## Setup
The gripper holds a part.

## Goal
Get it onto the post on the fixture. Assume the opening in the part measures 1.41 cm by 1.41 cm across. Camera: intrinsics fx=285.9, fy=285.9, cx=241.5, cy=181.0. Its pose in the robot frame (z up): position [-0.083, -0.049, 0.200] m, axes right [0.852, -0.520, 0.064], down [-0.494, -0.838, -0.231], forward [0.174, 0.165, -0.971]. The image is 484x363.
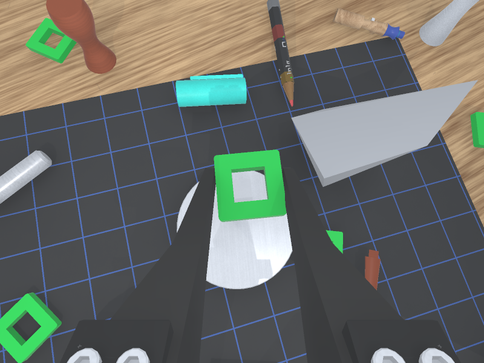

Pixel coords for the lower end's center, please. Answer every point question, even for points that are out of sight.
(249, 186)
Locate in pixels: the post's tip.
(238, 192)
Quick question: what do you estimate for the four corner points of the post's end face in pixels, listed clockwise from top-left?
(224, 181), (250, 179), (253, 204), (226, 207)
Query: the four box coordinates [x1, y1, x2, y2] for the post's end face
[224, 179, 253, 207]
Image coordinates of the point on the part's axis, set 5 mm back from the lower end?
(249, 184)
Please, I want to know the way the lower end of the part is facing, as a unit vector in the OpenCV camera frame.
[0.00, 0.24, 0.97]
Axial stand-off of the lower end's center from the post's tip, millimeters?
Can't tell exactly from nearly end-on: probably 3 to 18 mm. A look from the side would settle it.
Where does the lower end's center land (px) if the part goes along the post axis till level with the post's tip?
(247, 191)
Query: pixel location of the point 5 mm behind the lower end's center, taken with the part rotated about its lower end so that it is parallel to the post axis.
(250, 184)
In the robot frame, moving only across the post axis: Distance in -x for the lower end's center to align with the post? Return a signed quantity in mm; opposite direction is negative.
3.7
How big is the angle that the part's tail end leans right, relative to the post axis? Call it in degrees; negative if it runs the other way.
-4
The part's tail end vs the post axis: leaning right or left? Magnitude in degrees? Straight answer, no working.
left, 4°
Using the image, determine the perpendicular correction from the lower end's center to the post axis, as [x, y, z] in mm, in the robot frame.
[-3.7, 1.7, 0.0]
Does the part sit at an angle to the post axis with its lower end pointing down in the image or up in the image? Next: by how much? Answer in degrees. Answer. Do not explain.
down, 1°
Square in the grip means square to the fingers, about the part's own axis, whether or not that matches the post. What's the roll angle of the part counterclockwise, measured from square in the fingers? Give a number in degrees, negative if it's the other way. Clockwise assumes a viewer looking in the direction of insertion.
6
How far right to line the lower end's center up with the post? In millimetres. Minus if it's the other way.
-4.1
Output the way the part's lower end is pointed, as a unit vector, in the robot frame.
[0.05, -0.04, -1.00]
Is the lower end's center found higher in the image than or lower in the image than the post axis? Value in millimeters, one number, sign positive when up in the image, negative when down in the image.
0.5
